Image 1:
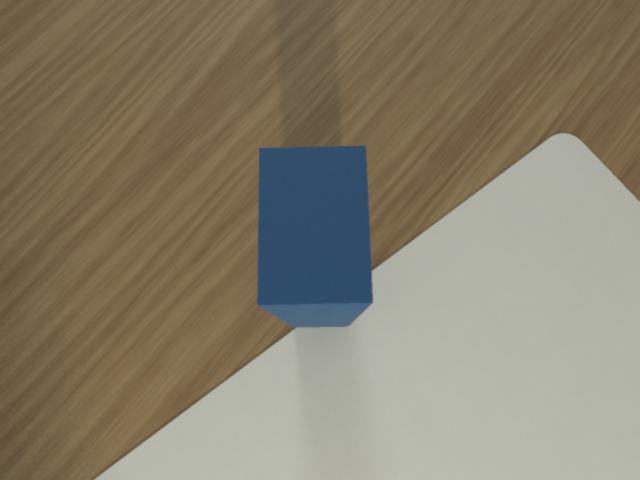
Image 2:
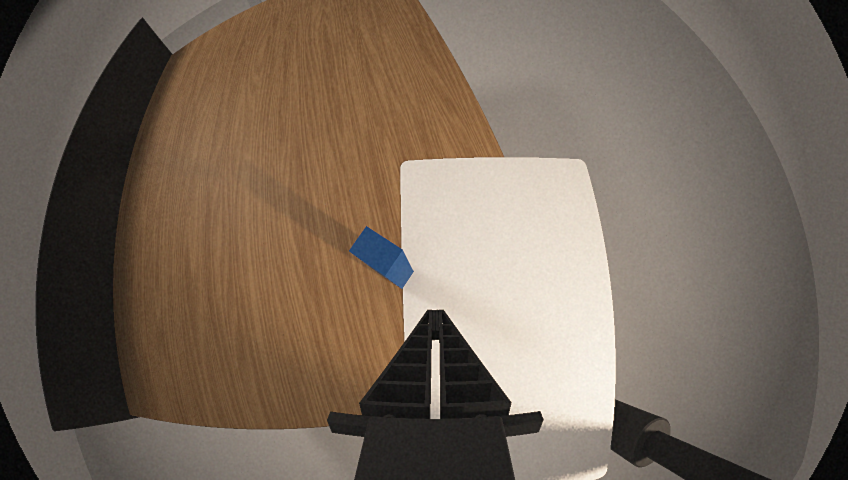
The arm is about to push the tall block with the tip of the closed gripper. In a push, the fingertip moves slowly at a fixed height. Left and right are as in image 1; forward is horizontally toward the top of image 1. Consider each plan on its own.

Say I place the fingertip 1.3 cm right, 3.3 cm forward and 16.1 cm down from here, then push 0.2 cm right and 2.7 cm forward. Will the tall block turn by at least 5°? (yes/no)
no

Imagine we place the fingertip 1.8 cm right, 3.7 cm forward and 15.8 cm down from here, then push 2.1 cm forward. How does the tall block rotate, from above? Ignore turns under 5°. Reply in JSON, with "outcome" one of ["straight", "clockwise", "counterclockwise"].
{"outcome": "straight"}

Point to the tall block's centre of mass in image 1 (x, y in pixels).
(318, 266)

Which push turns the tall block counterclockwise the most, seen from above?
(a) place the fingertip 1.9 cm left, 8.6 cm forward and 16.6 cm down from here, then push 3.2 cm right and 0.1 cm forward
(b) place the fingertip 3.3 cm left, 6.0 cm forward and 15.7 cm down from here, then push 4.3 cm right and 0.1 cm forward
(b)

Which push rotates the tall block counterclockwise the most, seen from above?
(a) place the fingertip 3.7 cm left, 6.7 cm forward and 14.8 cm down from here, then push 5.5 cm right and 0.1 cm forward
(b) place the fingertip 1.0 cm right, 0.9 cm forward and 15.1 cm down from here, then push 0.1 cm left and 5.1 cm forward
(a)
